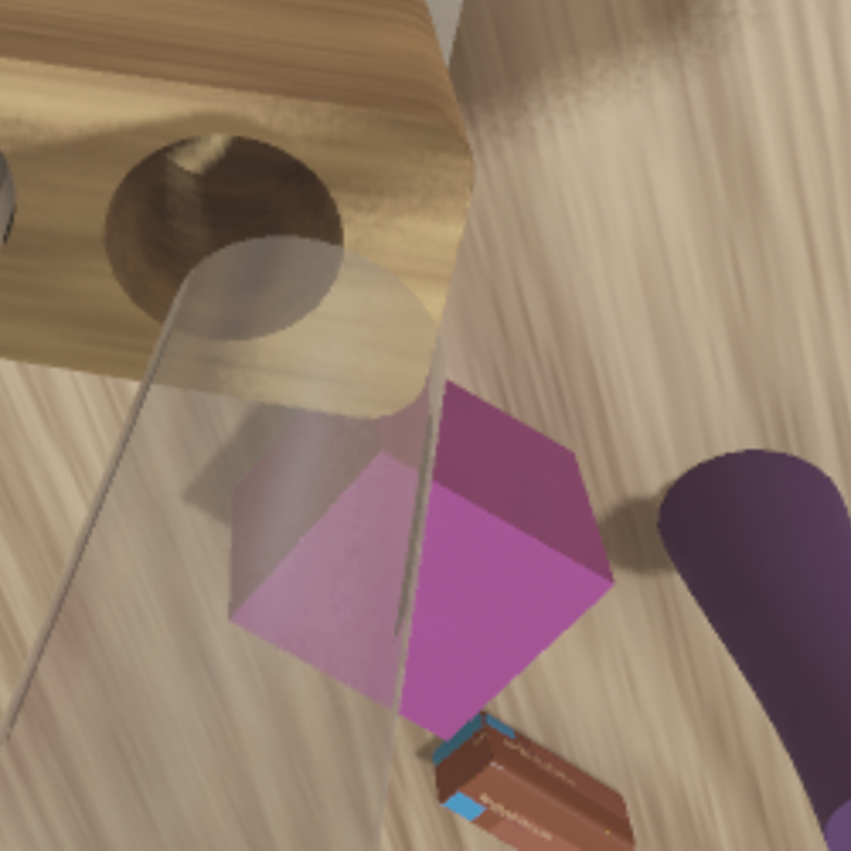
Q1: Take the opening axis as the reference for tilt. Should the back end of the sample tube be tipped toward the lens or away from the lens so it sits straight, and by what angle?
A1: Toward the lens, 6°
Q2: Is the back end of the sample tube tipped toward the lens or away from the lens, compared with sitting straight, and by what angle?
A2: Away from the lens, 6°
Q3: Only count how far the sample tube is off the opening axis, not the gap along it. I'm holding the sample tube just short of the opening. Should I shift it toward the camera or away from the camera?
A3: I should shift it away from the camera.
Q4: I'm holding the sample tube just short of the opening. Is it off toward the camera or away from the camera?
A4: It's off toward the camera.
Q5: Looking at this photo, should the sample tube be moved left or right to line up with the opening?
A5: It should be moved left.
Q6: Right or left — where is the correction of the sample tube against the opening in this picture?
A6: Left
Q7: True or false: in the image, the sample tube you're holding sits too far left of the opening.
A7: False
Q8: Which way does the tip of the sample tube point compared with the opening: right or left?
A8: Right
